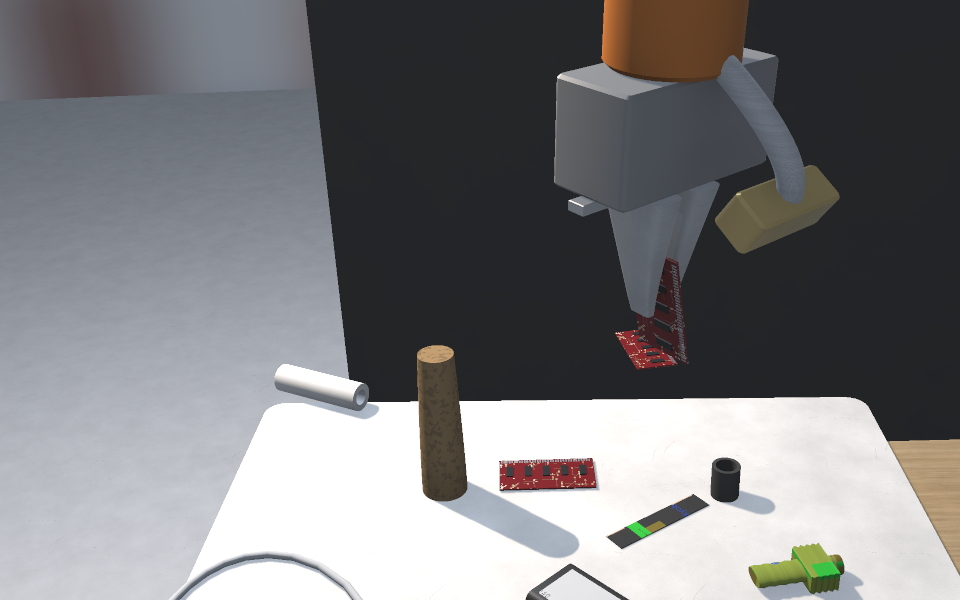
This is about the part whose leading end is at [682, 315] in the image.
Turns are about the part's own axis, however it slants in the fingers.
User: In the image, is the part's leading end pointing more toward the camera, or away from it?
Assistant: toward
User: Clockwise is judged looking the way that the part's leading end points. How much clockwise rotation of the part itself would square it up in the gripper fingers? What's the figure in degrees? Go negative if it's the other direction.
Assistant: -14
